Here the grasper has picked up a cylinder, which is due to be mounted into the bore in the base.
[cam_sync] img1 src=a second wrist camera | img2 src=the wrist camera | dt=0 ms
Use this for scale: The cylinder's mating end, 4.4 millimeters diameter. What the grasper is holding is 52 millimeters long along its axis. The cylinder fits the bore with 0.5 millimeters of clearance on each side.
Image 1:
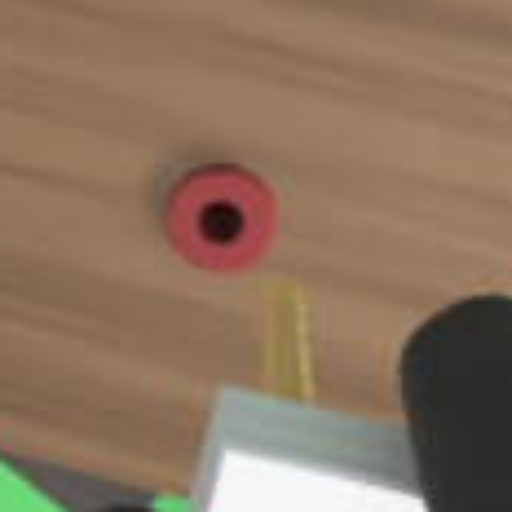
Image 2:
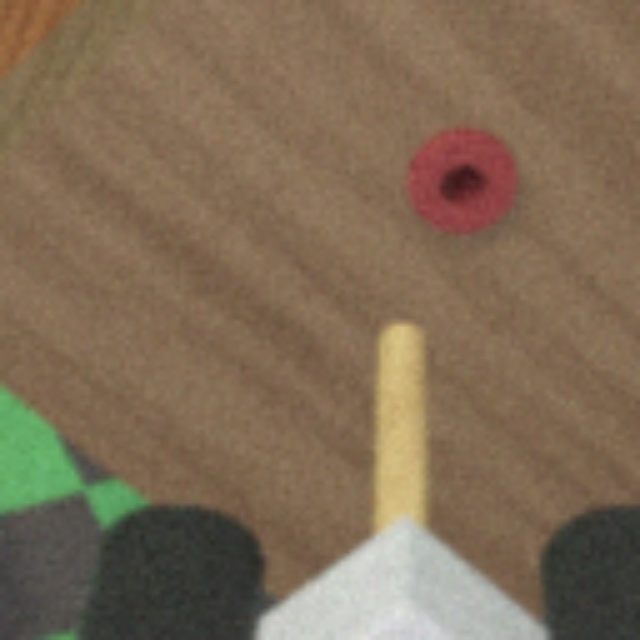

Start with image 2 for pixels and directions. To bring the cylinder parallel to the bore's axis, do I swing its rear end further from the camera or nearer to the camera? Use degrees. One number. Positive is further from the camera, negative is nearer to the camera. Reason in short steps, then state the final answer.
If it were straight, the cylinder would be seen about 32° from end-on
It's seen about 31° from end-on
Its rear end leans 32 - 31 = 1° nearer to the camera, so its leading end points further from the camera
=> +1
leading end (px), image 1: (277, 295)
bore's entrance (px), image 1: (220, 222)
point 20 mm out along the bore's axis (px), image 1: (206, 296)
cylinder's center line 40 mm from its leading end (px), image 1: (292, 487)
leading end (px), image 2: (402, 344)
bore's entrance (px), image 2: (464, 186)
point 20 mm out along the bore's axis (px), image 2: (488, 269)
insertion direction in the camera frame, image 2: [-0.08, -0.32, 0.95]
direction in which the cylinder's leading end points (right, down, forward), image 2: [0.02, -0.32, 0.95]
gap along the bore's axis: 32.7 mm
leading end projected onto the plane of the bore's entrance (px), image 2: (376, 196)
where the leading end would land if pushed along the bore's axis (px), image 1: (291, 174)
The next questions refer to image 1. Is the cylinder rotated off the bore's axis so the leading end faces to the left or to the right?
left
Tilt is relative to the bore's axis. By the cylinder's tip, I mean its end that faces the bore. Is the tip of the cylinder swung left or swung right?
It's swung left.
